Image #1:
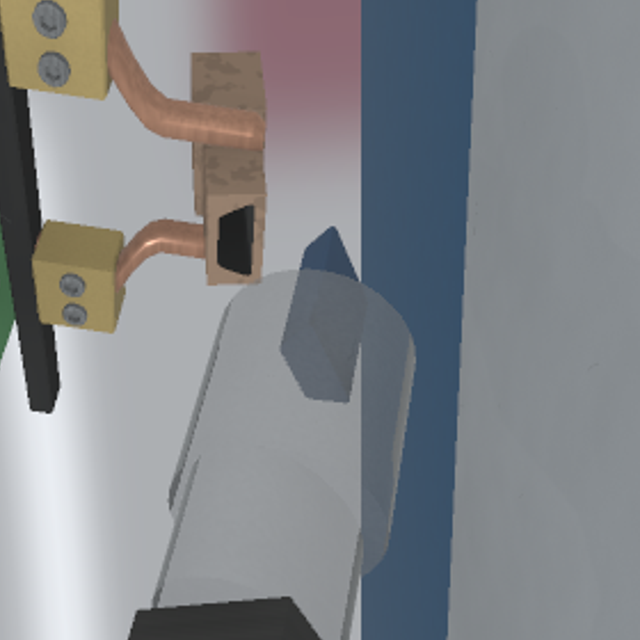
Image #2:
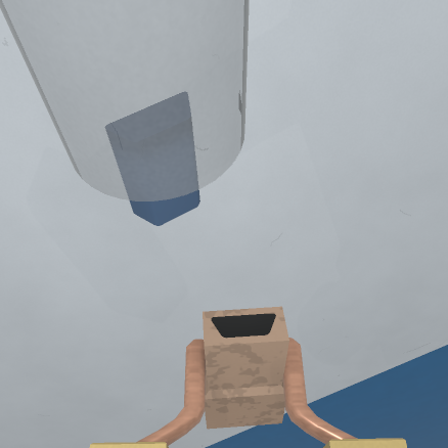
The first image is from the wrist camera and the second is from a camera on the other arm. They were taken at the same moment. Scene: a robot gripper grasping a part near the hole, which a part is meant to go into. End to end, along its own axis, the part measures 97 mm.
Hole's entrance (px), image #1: [235, 241]
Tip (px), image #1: [334, 269]
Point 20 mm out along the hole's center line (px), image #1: [242, 320]
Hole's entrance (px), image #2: [244, 325]
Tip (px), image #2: [172, 206]
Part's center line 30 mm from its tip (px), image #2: [145, 71]
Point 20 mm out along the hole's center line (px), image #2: [246, 263]
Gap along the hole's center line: 25 mm
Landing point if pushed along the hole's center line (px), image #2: [183, 287]
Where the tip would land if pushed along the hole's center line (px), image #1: [318, 168]
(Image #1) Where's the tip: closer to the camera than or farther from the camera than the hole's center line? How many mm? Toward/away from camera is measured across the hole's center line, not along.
Closer, 12 mm
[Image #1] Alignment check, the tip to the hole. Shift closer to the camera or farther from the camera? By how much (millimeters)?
Farther, 12 mm
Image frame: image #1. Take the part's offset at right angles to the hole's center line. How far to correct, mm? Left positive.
16 mm
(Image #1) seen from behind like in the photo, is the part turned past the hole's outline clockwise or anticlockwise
anticlockwise
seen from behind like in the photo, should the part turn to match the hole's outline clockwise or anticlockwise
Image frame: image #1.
clockwise
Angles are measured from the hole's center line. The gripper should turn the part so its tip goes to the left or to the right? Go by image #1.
So the tip goes to the left.
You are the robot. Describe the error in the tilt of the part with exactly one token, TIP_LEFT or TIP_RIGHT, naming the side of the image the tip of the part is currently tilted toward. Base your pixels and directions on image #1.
TIP_RIGHT
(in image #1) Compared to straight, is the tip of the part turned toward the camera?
No
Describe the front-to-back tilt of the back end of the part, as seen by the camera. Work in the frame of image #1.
Leaning toward the camera
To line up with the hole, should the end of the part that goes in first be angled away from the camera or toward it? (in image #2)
toward
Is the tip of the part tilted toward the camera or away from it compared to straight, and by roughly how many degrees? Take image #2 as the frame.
Away from the camera, 15°
